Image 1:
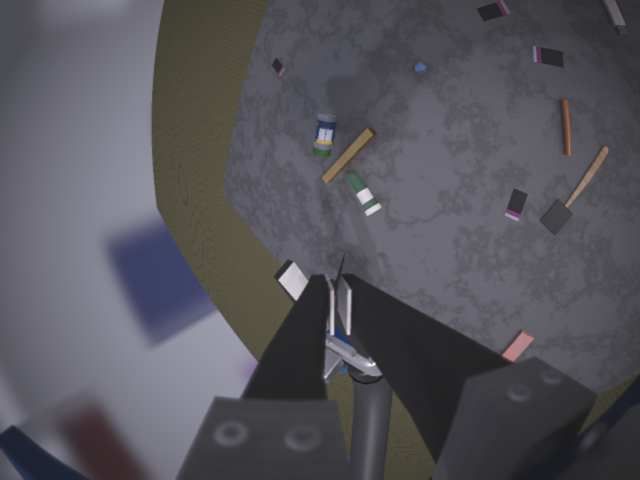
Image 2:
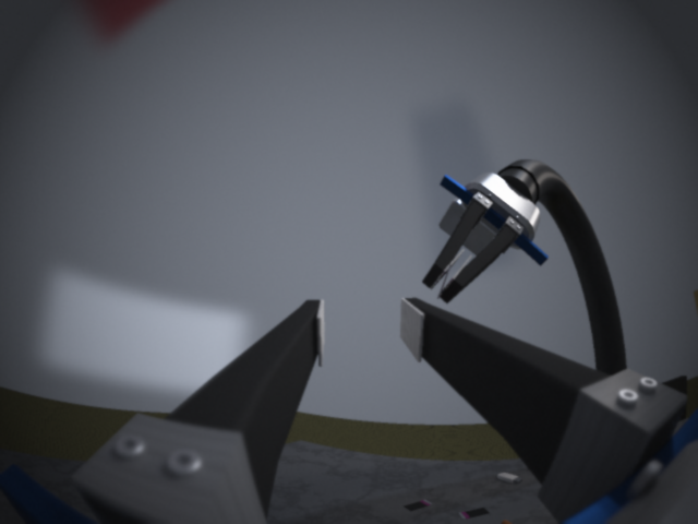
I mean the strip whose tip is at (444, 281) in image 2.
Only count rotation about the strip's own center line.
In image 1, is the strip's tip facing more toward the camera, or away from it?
Away
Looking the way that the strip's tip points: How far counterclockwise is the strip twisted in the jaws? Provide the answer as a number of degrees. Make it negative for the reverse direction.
-19
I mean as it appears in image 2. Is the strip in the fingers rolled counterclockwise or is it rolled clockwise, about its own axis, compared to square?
Counterclockwise
